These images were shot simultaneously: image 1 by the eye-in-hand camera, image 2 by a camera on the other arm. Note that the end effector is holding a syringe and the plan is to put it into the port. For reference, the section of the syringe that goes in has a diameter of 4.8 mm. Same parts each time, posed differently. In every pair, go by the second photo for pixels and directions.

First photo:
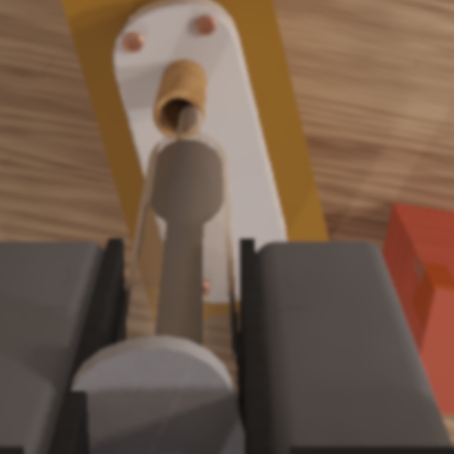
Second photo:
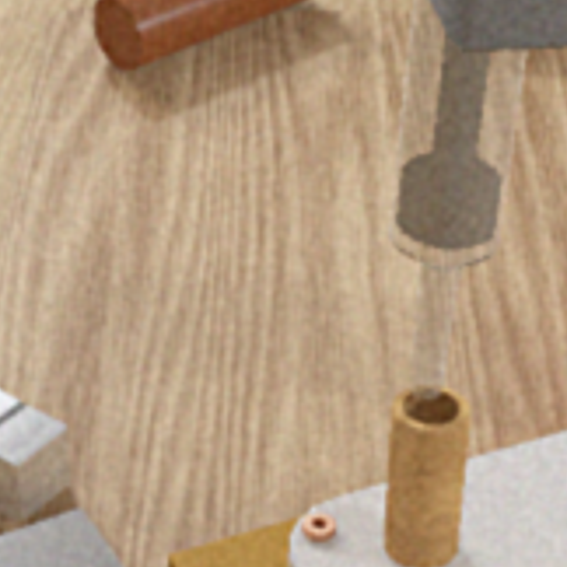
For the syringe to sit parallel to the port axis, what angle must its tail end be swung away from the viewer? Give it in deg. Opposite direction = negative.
-2
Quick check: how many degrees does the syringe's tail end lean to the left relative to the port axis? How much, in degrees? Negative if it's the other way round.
-2
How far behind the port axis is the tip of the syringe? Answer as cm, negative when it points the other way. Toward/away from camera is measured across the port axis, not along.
0.21
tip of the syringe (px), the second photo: [425, 388]
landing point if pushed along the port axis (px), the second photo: [424, 395]
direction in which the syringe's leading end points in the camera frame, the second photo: [-0.05, 0.81, 0.59]

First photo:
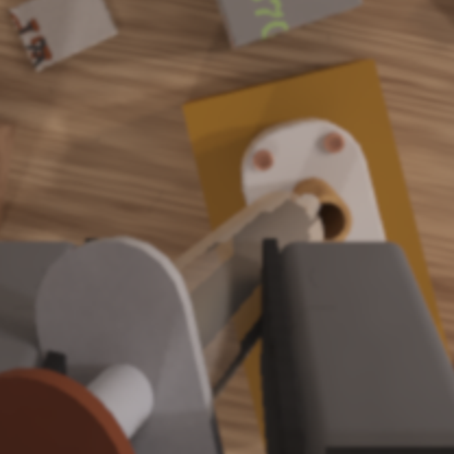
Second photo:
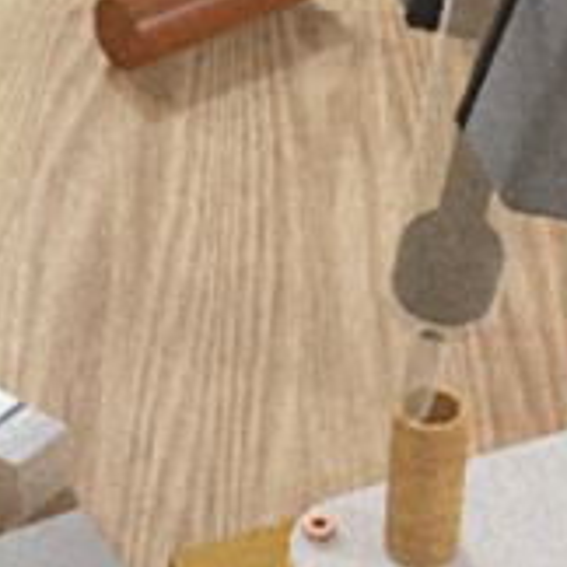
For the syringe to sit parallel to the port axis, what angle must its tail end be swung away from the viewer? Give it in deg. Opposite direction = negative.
16
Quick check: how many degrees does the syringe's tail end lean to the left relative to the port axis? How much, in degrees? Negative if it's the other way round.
-6
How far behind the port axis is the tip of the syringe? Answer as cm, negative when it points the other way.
-0.44
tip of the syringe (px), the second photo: [411, 408]
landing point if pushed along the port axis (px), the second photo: [409, 429]
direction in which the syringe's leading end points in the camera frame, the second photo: [-0.08, 0.58, 0.81]

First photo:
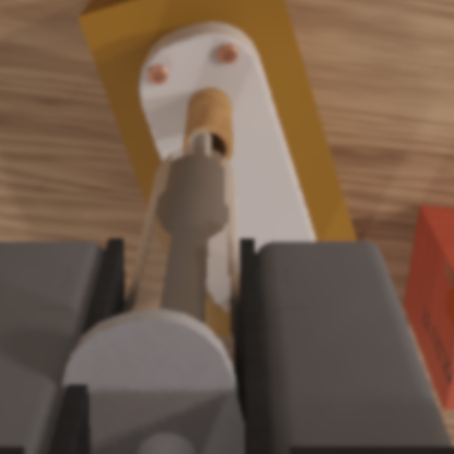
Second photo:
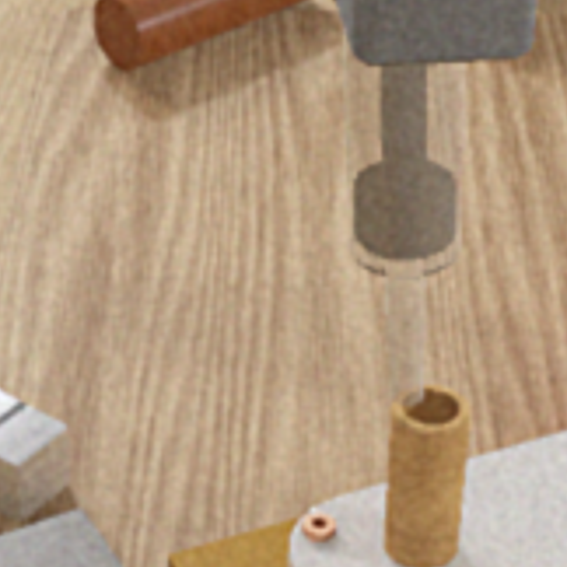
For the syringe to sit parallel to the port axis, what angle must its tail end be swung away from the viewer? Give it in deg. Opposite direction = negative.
1
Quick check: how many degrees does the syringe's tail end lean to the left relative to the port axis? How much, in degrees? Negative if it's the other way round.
3
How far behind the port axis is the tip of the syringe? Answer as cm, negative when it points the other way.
-0.21
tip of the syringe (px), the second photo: [406, 395]
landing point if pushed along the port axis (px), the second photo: [404, 416]
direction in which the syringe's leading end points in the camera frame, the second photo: [0.05, 0.79, 0.62]

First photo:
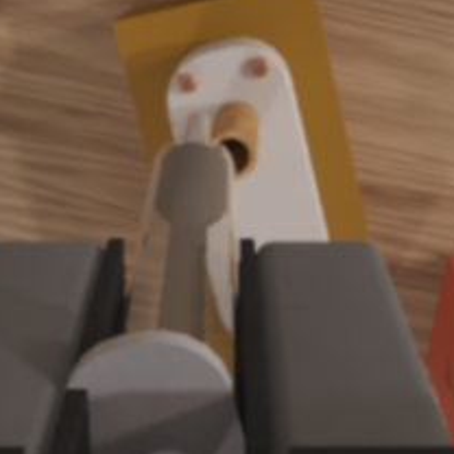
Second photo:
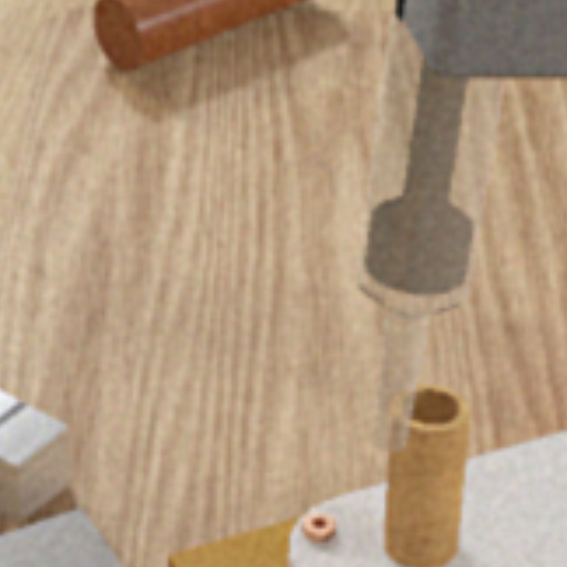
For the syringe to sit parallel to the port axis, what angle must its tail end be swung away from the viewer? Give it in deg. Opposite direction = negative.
-5
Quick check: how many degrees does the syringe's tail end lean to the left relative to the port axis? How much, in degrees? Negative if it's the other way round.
-4
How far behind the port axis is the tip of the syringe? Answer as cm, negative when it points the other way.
-0.76
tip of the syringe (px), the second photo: [388, 442]
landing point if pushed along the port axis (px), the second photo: [388, 444]
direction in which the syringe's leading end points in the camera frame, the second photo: [-0.09, 0.84, 0.54]

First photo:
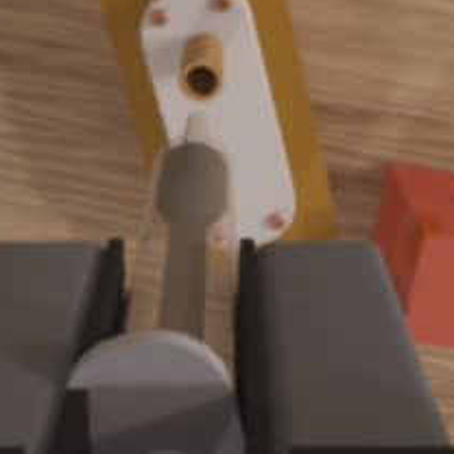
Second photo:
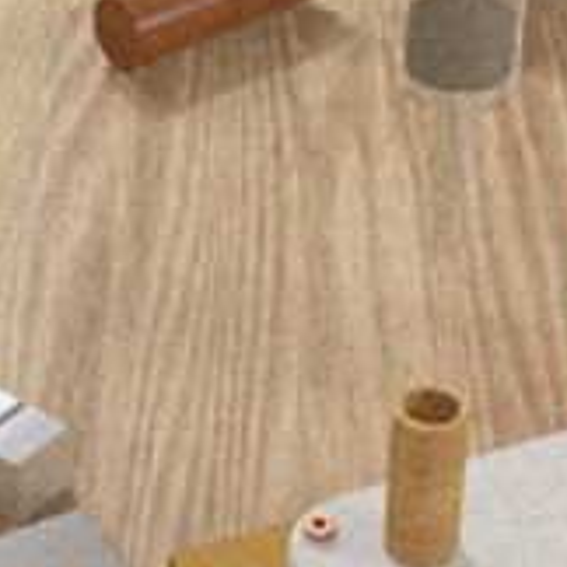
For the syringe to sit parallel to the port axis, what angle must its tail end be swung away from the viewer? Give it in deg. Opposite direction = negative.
0
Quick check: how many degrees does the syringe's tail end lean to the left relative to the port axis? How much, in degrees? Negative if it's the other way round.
0
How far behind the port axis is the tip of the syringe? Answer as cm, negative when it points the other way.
0.00
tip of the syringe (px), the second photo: [443, 249]
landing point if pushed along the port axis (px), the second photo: [431, 407]
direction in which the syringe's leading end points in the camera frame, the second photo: [-0.01, 0.79, 0.61]

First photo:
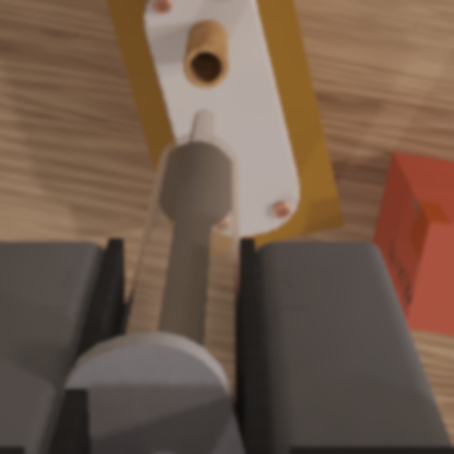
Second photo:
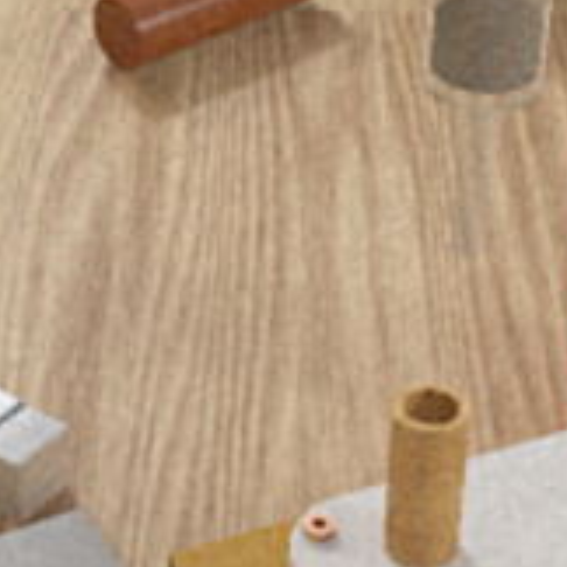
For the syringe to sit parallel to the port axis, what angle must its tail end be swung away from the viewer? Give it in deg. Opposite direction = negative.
1
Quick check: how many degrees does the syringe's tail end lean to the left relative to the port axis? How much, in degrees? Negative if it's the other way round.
0
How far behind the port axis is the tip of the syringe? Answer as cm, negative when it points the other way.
0.10
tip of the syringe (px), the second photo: [466, 247]
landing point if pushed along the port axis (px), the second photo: [452, 403]
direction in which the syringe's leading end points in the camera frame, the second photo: [-0.01, 0.78, 0.62]
